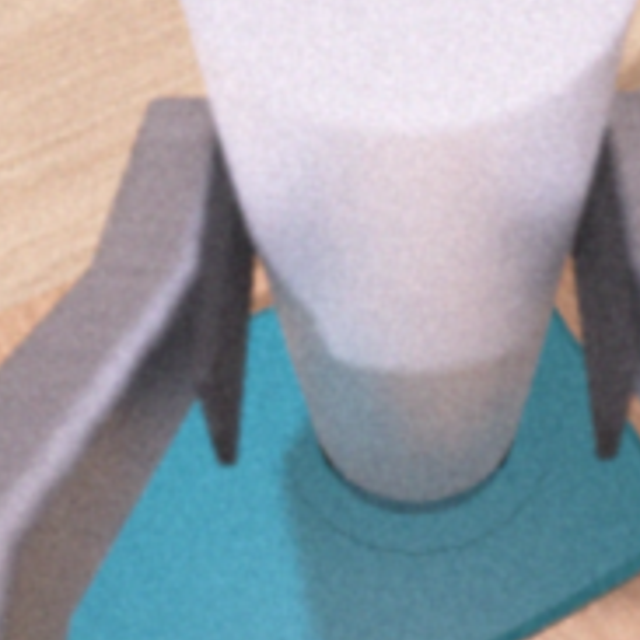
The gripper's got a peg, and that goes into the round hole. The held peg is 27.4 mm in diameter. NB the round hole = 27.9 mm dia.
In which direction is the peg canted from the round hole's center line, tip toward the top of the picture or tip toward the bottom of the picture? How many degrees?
0.0°

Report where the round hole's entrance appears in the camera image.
(415, 417)

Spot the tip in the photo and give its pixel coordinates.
(416, 400)

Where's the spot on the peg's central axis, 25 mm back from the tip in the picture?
(415, 340)

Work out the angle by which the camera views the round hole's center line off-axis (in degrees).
14.9

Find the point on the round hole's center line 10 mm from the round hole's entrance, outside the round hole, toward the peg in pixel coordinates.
(415, 398)

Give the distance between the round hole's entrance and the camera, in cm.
16.7 cm

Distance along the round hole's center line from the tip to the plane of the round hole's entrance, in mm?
Can't tell exactly when looking along the axis: probably 0 to 17 mm. A look from the side would help.

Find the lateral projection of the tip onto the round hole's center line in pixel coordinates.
(415, 400)

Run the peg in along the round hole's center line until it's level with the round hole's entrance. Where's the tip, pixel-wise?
(416, 418)
